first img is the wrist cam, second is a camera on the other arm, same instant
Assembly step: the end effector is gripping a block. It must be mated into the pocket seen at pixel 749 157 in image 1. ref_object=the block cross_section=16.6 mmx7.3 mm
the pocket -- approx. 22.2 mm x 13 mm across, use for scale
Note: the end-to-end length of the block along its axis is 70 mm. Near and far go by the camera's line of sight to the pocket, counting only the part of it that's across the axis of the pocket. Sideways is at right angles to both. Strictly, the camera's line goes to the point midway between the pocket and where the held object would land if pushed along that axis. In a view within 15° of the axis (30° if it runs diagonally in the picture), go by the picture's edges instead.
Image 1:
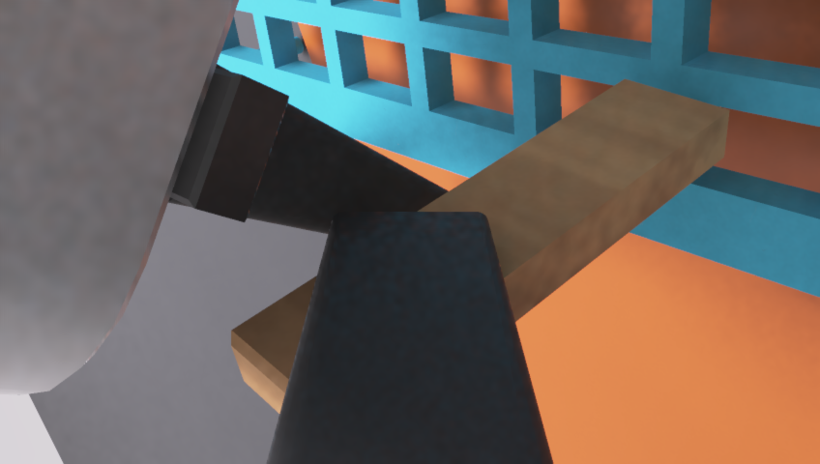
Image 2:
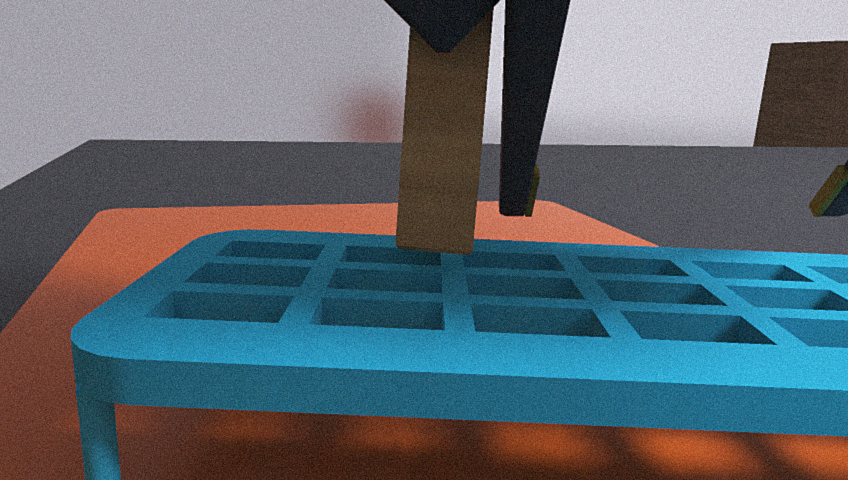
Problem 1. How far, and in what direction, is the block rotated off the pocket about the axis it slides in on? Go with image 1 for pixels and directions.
5 degrees clockwise

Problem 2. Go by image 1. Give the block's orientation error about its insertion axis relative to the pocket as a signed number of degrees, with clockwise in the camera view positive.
5°

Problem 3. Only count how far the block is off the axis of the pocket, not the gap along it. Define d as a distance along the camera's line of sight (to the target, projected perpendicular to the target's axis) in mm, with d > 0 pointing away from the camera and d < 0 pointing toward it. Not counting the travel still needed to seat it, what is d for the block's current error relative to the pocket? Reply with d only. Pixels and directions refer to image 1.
3.3

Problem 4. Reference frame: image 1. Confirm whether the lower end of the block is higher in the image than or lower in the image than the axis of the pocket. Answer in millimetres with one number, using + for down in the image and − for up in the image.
-10.6

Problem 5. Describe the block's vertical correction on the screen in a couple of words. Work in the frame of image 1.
Move it down

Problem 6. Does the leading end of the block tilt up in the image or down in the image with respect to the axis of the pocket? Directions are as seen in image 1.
Up

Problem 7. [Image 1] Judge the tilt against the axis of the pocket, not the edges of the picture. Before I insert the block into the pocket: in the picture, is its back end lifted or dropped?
Dropped

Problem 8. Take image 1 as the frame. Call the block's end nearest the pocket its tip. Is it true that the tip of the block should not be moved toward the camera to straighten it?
Yes

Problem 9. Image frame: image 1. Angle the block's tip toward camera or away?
away

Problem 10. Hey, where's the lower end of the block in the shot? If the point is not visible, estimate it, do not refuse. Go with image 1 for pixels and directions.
[676, 114]

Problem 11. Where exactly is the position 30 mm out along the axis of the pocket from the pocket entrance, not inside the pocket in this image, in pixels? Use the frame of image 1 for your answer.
[623, 245]

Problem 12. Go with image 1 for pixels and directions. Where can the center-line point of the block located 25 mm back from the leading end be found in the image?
[563, 194]

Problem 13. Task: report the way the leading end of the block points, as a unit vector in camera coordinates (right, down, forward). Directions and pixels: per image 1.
[0.73, -0.48, 0.48]

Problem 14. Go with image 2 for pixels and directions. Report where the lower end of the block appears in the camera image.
[434, 250]

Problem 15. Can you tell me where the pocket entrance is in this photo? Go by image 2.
[391, 255]

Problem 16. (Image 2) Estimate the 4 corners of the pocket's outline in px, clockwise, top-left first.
[346, 245], [440, 249], [441, 265], [339, 261]

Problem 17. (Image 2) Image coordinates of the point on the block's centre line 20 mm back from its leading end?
[441, 157]

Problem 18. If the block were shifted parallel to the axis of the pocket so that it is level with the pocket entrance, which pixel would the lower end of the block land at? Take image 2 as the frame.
[434, 264]

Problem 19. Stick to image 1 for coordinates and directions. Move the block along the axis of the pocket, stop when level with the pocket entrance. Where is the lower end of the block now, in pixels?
[689, 106]

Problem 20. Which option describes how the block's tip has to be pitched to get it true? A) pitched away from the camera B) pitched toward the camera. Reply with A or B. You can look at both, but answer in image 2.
A
